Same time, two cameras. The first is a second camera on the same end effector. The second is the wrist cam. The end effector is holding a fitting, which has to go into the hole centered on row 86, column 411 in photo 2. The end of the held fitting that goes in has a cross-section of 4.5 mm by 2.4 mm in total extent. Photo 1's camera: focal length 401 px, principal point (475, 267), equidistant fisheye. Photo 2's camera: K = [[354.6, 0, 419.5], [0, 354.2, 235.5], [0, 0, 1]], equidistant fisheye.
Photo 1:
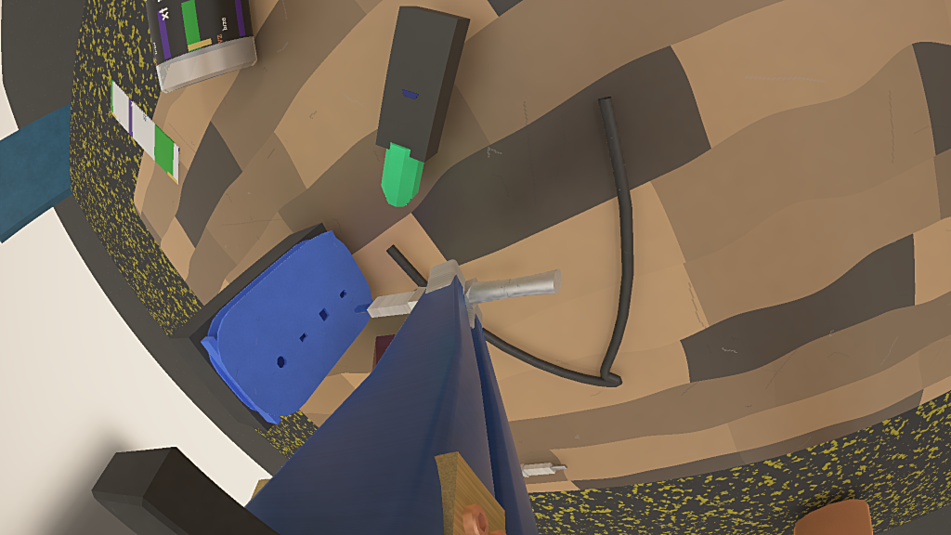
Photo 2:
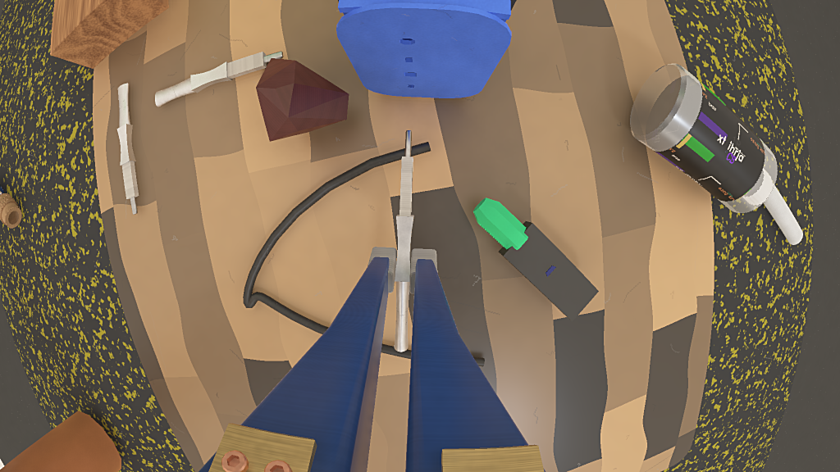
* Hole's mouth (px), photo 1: (343, 293)
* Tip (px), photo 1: (357, 309)
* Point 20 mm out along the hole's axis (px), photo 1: (371, 289)
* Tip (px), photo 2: (408, 130)
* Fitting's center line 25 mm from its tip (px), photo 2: (406, 194)
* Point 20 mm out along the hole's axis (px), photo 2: (409, 129)
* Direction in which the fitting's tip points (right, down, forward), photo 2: [0.04, -0.99, -0.12]
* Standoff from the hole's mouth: 23.8 mm
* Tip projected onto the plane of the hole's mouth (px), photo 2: (411, 74)
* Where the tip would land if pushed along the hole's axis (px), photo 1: (323, 313)
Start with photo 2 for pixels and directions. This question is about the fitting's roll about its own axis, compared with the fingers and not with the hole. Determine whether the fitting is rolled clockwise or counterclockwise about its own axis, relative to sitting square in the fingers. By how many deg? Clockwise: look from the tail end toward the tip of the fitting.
Can't tell exactly from this view: probably between 14° clockwise and 19° counterclockwise. I'd look again from closer, or from another side.
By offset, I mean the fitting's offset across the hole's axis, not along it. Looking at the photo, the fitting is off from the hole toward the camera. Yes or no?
Yes
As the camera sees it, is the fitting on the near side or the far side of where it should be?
the near side
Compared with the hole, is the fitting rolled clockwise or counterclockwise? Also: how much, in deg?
Can't tell exactly from this view: somewhere between 10° clockwise and 23° counterclockwise. I'd look again from closer, or from another side.
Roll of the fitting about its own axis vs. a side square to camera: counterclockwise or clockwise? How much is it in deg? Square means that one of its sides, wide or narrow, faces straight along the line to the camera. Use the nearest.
Unclear from this view: probably between 14° clockwise and 27° counterclockwise. A closer look or another angle would help.
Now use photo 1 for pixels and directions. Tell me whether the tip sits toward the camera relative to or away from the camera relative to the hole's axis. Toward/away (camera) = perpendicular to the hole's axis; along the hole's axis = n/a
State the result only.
Toward
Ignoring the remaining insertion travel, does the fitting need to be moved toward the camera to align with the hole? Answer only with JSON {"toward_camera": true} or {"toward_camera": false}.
{"toward_camera": false}
